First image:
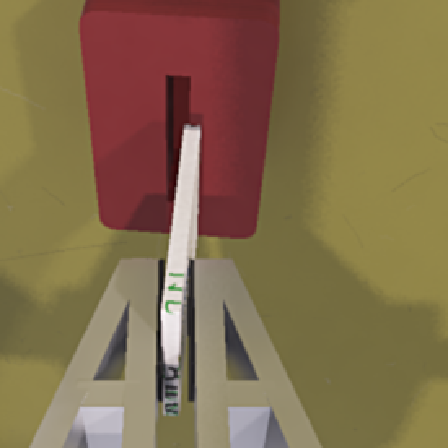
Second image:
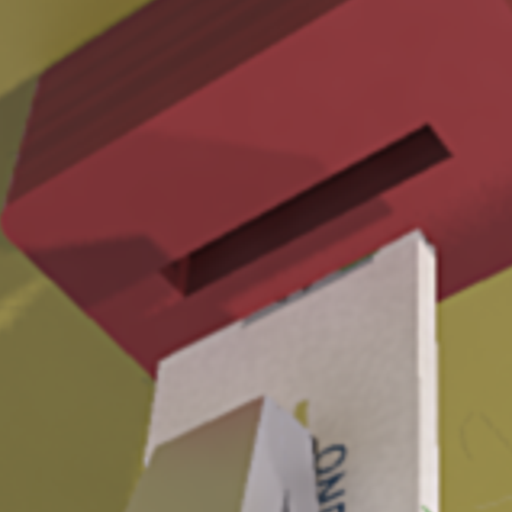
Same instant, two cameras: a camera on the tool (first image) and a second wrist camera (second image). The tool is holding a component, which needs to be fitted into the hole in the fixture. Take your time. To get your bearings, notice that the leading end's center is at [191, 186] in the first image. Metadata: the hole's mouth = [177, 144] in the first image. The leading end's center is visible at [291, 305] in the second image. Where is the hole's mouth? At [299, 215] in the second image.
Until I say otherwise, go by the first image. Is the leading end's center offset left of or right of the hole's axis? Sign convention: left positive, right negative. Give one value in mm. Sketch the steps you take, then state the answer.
Leading end at [191, 186], hole at [177, 144]
Gap along the axis ≈ 6.5 mm
Pushed straight in, it lands at [194, 156]
Its miss has a component of 18.8 px right
Scale that way ≈ 6.58 px/mm
Offset = 18.8 / 6.58 = 2.9 mm
Answer: -2.9
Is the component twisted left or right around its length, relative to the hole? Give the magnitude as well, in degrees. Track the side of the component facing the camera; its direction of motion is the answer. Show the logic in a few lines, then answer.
Across its leading end, its midline runs from [184, 185] to [198, 186]
Matched to the hole, that would run from [184, 185] to [198, 186]
So it's rolled about 0°
Answer: 0°
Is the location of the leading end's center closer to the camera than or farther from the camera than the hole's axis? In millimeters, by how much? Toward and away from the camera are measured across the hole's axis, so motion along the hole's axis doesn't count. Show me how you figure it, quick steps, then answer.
The first image: leading end at [191, 186], hole at [177, 144]
The second image: leading end at [291, 305], hole at [299, 215]
Let g be the gap along the axis, d the offset away from the first image's camera, and s the offset to the right in the first image
s ≈ 2.9 mm
In the first image it looks 5.9 mm out along the axis: 0.68 g + 0.74 d - 0.01 s = 5.9
In the second image it looks -0.1 mm across the axis (right is positive): -0.83 d + 0.56 s = -0.1
Solving: g = 6.5 mm, d = 2.1 mm
Answer: 2.1 mm farther
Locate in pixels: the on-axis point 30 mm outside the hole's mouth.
[156, 302]
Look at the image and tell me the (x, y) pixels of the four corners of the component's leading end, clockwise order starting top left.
[185, 123], [200, 124], [196, 240], [183, 239]
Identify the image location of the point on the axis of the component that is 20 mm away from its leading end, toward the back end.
[179, 293]
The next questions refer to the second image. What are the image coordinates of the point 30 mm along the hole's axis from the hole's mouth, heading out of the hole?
[277, 508]
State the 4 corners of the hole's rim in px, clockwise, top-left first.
[156, 270], [428, 122], [453, 156], [184, 298]
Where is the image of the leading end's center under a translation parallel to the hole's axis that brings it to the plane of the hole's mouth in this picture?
[295, 250]
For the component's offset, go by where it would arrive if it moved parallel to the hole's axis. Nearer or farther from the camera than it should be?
farther
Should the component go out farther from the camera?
No
